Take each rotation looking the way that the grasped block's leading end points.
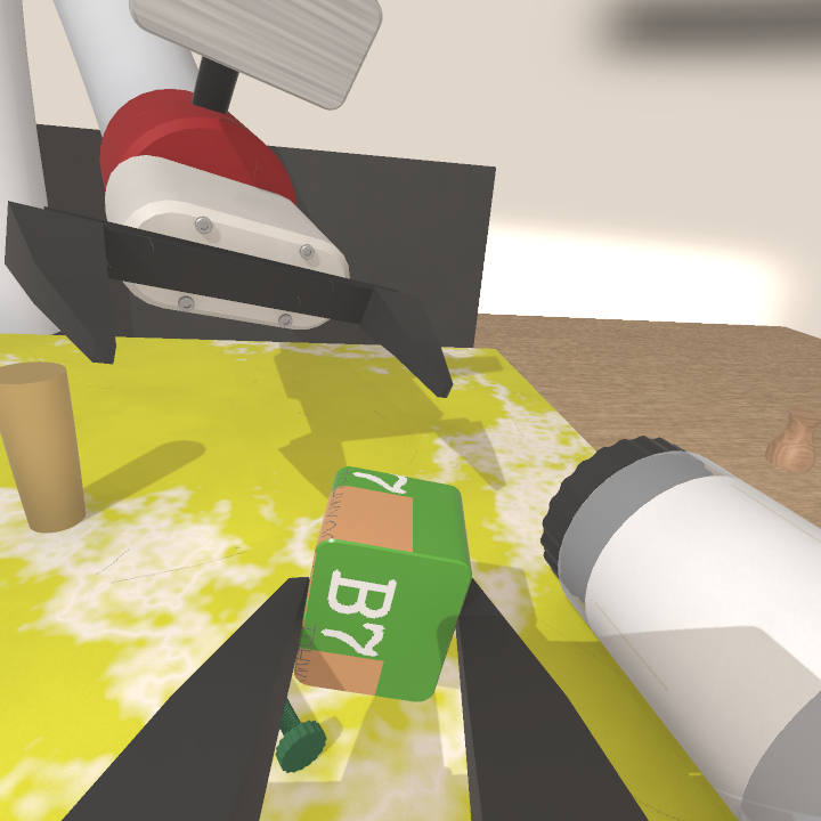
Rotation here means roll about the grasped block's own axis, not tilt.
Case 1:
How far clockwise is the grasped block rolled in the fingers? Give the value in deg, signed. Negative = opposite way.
12
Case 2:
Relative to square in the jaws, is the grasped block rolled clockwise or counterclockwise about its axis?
clockwise
